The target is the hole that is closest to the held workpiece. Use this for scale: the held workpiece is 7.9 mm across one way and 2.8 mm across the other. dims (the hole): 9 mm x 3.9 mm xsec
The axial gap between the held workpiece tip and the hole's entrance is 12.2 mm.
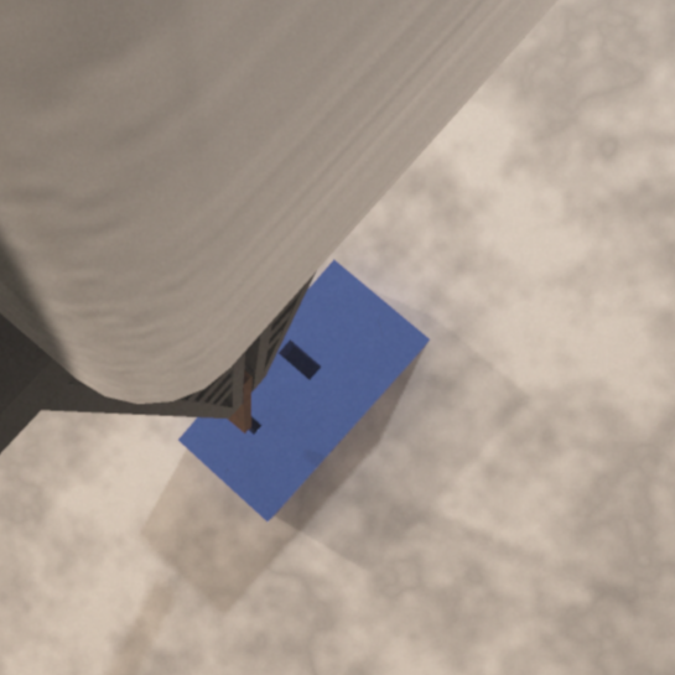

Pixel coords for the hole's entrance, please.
[246, 420]
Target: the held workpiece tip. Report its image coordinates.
[237, 421]
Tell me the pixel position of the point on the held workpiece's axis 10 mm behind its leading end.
[236, 413]
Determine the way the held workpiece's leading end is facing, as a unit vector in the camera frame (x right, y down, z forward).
[0.00, 0.20, 0.98]
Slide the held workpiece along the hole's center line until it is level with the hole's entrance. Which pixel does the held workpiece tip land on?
[244, 422]
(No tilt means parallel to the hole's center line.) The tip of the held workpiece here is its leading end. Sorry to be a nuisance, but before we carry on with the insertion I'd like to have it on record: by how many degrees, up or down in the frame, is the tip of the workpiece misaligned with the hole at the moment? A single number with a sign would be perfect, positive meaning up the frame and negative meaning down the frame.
-10.3°
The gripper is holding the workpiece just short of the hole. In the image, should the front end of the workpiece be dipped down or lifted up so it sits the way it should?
up
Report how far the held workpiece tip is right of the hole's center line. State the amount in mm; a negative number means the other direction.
-0.7
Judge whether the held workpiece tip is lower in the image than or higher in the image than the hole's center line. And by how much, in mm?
lower, 0.6 mm
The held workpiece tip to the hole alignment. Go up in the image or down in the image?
up
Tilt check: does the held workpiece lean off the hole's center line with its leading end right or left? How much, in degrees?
left, 8.8 degrees
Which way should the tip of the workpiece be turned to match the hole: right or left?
Right
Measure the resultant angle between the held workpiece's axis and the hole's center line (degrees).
13.7 degrees
